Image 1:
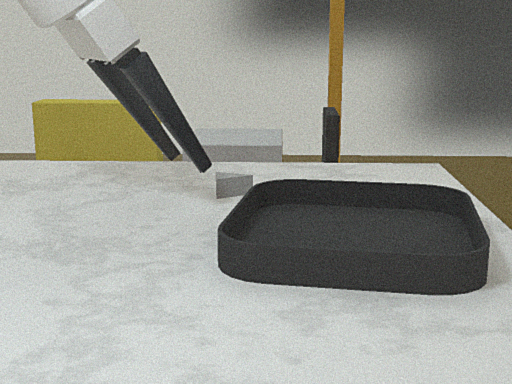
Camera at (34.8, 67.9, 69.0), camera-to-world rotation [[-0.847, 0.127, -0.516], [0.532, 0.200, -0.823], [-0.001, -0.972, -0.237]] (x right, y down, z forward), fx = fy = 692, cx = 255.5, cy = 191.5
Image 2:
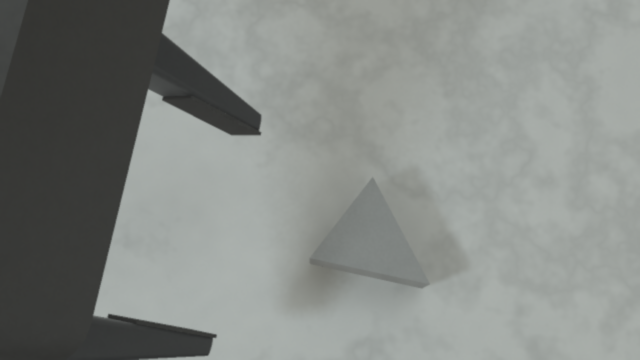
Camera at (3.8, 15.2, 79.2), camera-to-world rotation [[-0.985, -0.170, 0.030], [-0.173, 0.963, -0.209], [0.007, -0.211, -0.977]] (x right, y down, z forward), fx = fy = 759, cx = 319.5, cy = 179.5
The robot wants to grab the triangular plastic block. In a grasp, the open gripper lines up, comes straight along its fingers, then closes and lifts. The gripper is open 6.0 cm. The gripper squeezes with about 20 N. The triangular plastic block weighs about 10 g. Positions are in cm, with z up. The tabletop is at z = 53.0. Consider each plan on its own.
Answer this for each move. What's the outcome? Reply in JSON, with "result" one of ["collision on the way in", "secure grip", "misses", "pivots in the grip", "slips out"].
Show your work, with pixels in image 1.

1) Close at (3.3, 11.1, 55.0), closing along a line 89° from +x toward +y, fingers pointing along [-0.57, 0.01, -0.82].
Open fingertips: (205, 168) and (234, 179)
Their height above the table: 2.0 cm
Way in: clear.
The fingers overlap it by 0.2 cm from their tips.
They meet a corner or a slope.
That's too steep for friction to hold.
Answer: {"result": "slips out"}

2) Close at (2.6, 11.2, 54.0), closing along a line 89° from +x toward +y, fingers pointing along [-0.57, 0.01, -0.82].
Open fingertips: (212, 177) and (241, 189)
Their height above the table: 1.0 cm
Way in: clear.
The fingers overlap it by 1.5 cm from their tips.
Width at the pads: 3.0 cm
Once gripped, the pads press on it head-on.
Weight: about 10 g
Center of mass: (228, 184)
The pads can hold that.
Answer: {"result": "secure grip"}

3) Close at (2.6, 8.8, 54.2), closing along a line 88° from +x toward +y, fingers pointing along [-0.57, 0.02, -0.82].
Open fingertips: (201, 171) and (228, 182)
Their height above the table: 1.2 cm
Way in: a finger hits the triangular plastic block at (218, 177).
Answer: {"result": "collision on the way in"}

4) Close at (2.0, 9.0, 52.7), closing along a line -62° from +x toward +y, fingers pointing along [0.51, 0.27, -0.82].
Open fingertips: (195, 188) and (246, 195)
Their height above the table: -0.3 cm
Way in: a finger hits the table at (251, 190).
Answer: {"result": "collision on the way in"}

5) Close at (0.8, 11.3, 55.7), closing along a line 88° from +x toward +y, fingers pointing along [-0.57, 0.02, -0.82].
Open fingertips: (228, 158) and (257, 169)
Their height above the table: 2.7 cm
Way in: clear.
Between the pads: nothing. They close 0.6 cm short of it.
Answer: {"result": "misses"}
